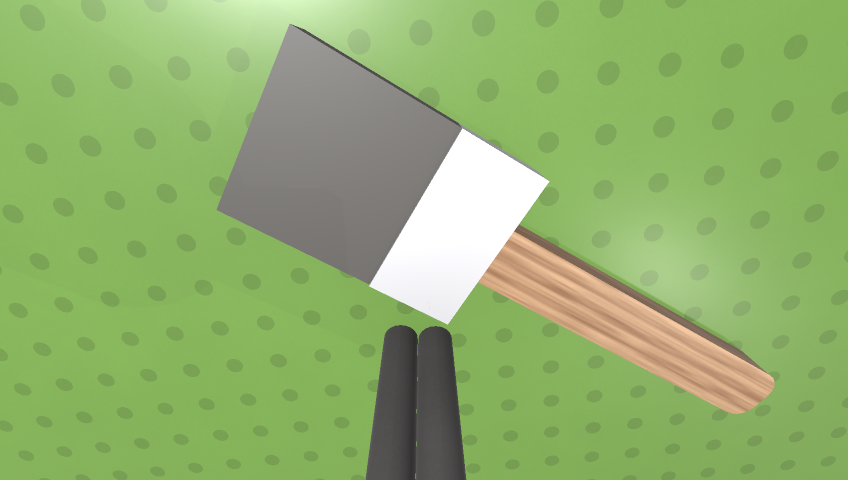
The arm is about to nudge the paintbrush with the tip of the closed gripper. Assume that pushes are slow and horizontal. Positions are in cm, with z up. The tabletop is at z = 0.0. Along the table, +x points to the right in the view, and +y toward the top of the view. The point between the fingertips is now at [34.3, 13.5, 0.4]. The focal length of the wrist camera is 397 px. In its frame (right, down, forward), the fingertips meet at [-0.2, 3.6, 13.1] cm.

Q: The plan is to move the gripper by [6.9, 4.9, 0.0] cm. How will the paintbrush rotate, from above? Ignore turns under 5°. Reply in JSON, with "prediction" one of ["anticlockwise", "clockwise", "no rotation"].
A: {"prediction": "anticlockwise"}
